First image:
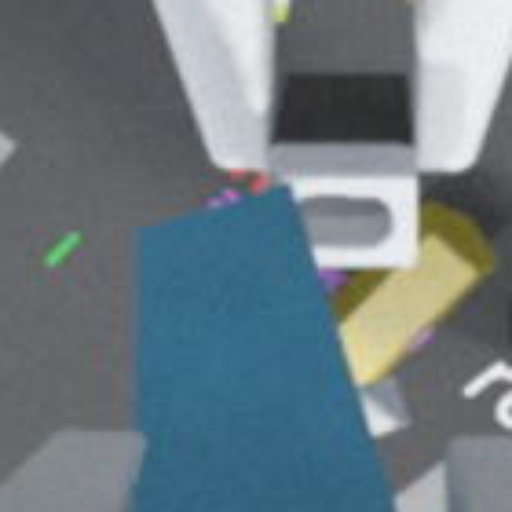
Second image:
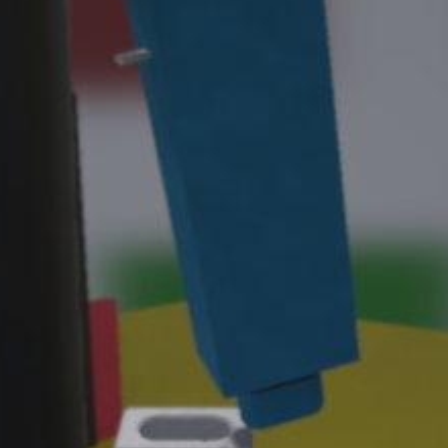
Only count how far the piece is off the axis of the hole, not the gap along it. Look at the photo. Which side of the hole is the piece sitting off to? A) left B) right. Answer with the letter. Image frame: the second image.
B
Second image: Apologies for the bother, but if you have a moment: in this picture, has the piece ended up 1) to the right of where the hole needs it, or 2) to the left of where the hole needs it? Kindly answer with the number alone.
1
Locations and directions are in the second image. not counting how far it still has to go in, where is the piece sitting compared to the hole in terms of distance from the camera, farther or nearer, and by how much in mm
farther, 1 mm
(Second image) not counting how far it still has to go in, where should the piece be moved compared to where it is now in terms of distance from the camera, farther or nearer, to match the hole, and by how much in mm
nearer, 1 mm
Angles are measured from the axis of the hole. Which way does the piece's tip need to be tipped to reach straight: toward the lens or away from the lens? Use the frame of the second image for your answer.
Toward the lens, by 4°.
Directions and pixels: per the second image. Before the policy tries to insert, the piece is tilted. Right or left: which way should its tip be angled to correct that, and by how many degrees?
Left, 9 degrees
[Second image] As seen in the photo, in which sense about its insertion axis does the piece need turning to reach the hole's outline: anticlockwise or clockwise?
clockwise
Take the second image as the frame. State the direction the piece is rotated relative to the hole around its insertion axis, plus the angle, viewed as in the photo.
counterclockwise, 16°
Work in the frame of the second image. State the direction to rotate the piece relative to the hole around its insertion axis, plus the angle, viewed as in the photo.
clockwise, 16°
